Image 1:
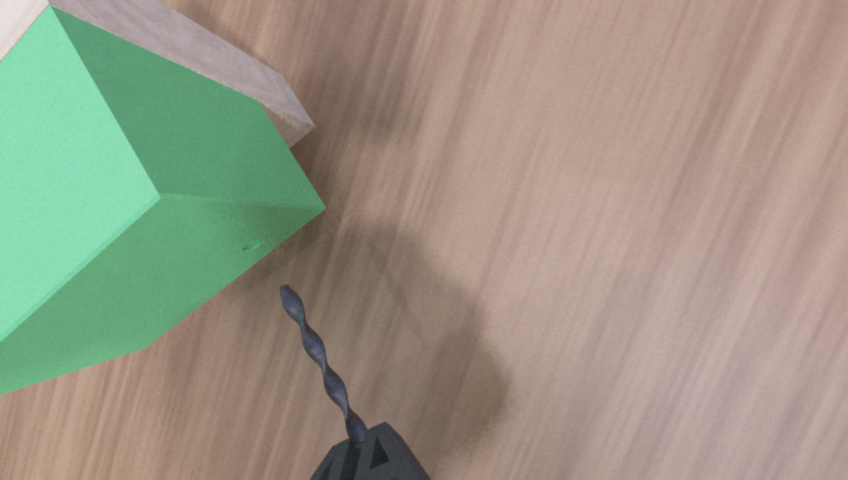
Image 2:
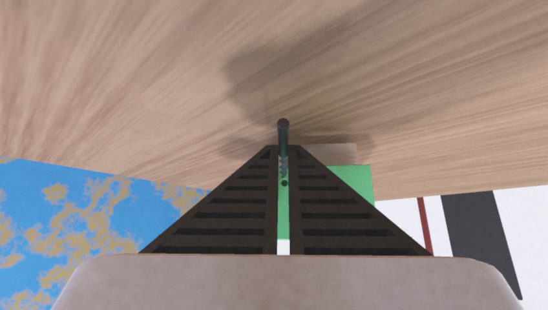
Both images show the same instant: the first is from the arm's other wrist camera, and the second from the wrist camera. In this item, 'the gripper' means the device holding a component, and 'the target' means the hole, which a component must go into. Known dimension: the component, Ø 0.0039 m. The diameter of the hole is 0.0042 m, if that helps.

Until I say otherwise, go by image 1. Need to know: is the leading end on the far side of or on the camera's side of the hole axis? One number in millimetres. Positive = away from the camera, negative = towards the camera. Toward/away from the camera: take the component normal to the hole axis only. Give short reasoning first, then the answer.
Image 1: leading end at (283, 286), hole at (253, 245)
Image 2: leading end at (283, 175), hole at (284, 182)
Let g be the gap along the axis, d the offset away from image 1's camera, and s the offset to the right in image 1
s ≈ 1.0 mm
In image 1 it looks 10.5 mm out along the axis: 0.95 g + 0.31 d = 10.5
In image 2 it looks 0.7 mm across the axis (right is positive): 0.8 d - 0.6 s = 0.7
Solving: g = 10.5 mm, d = 1.6 mm
Answer: 1.6

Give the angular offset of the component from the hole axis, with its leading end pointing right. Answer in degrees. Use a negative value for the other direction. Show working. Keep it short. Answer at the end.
Leading end at (283, 286)
30 mm back along its center line: (349, 415)
If it were straight, that would be at (358, 410)
The difference has a component of 10.5 px left
At about 5.27 px/mm, that's 10.5 / 5.27 = 2.0 mm
Its tail end leans asin(2.0 / 30) = 4° that way, so its leading end points right
Answer: 4
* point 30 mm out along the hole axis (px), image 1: (327, 368)
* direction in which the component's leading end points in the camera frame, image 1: [-0.48, -0.87, 0.09]
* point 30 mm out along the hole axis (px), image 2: (279, 169)
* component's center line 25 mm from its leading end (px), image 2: (283, 161)
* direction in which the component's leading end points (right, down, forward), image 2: [0.03, 0.33, 0.94]
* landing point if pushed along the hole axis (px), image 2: (284, 179)
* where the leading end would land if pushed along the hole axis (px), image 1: (259, 245)
